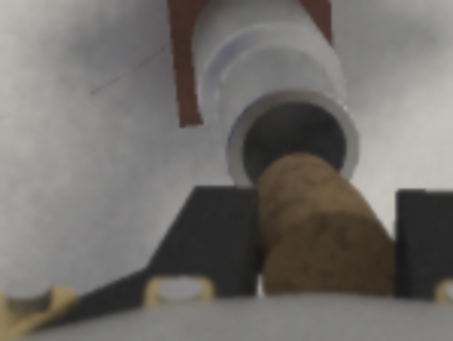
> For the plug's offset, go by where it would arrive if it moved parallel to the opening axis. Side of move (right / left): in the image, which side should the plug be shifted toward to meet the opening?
Right
